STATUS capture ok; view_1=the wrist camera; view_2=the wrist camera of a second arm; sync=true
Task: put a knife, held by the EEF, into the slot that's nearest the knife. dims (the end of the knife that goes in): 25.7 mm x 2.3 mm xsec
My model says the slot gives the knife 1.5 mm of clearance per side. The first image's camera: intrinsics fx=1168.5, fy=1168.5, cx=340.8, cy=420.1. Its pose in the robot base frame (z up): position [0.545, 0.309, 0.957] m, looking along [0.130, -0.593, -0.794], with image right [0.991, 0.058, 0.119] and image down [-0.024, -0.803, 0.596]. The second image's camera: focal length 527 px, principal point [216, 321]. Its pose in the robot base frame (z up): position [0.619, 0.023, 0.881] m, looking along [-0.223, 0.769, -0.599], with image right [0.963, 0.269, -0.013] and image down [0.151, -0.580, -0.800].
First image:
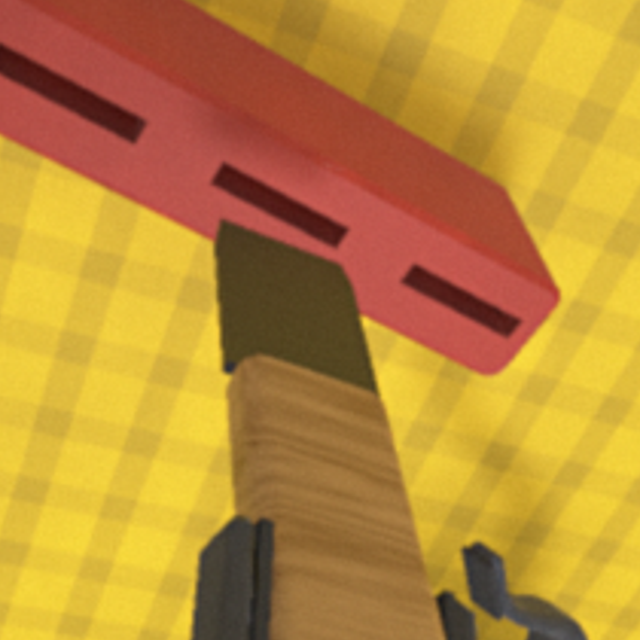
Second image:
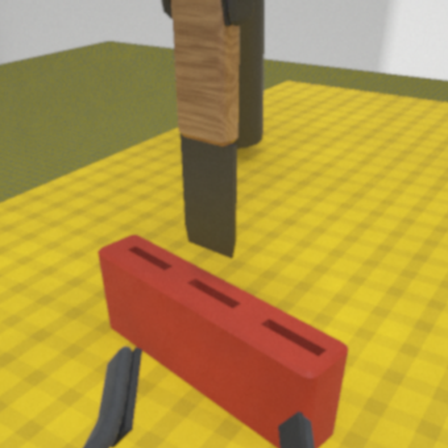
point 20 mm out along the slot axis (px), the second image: [212, 252]
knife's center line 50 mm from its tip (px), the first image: [307, 408]
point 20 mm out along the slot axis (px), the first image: [290, 256]
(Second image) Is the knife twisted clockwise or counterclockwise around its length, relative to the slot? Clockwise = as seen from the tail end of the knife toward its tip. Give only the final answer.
counterclockwise
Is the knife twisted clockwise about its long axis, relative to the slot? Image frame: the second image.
no
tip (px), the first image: [281, 243]
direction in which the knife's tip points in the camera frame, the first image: [-0.12, -0.60, 0.79]
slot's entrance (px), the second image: [213, 292]
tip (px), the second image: [210, 249]
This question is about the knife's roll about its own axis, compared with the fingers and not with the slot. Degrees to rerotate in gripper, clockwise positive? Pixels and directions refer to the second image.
+6°
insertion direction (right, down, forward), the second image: [0.01, 0.80, 0.60]
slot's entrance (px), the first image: [281, 206]
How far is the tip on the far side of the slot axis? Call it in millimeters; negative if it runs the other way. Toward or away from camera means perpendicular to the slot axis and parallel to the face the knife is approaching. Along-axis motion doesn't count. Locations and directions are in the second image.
+3
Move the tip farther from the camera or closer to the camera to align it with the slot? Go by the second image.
closer
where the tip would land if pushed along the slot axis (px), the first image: [273, 194]
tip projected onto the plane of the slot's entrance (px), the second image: [211, 289]
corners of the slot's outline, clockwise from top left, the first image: [223, 160], [350, 228], [336, 249], [209, 183]
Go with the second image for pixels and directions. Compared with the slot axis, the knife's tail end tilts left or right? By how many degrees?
0 deg
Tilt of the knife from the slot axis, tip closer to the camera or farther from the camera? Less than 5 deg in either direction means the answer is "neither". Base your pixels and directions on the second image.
neither
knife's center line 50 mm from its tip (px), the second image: [207, 128]
